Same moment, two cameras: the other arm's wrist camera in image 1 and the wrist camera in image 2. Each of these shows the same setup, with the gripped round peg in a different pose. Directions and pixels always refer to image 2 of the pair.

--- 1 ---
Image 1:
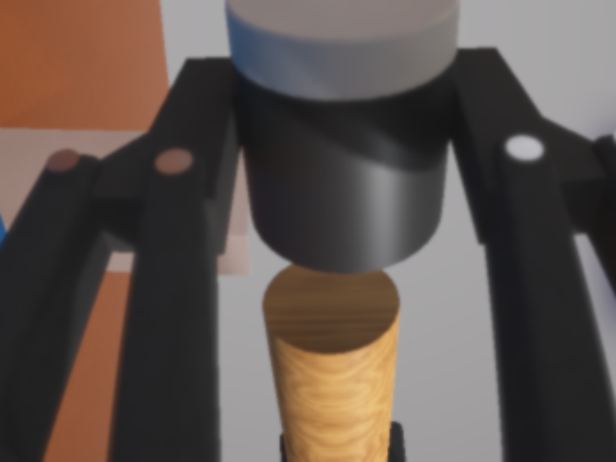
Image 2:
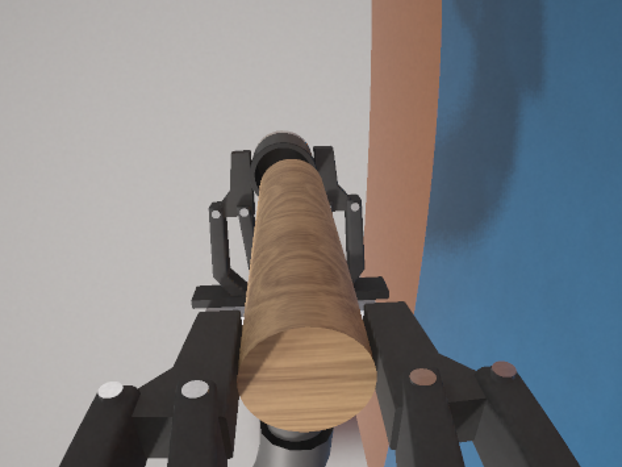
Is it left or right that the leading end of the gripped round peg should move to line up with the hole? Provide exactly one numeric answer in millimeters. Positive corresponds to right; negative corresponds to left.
-3
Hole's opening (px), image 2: (283, 175)
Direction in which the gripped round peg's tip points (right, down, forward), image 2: [0.01, -0.51, 0.86]

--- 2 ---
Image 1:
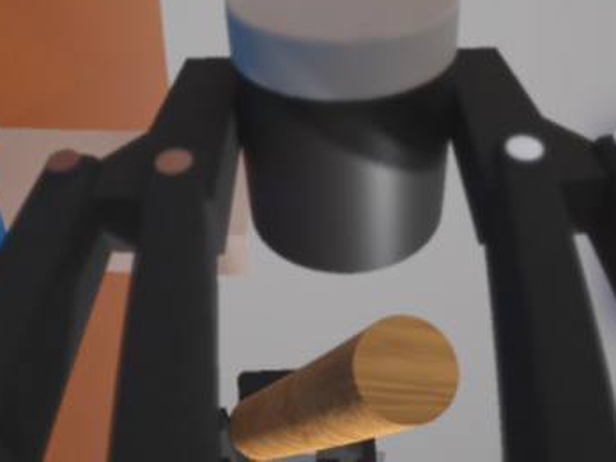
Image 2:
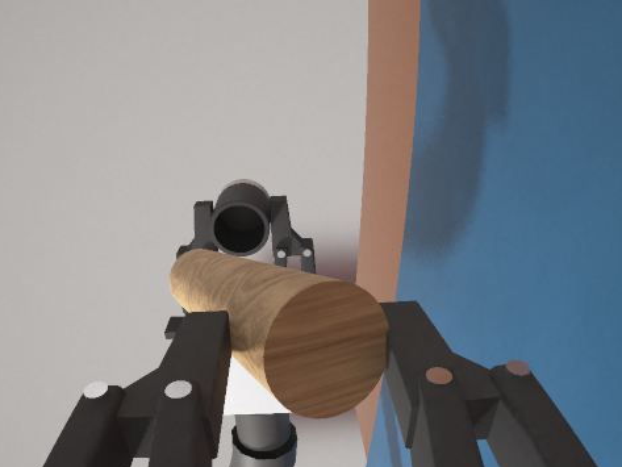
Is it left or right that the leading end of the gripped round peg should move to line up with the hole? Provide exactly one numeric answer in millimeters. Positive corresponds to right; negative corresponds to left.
13
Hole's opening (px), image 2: (239, 229)
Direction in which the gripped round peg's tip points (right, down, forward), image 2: [-0.36, -0.14, 0.92]
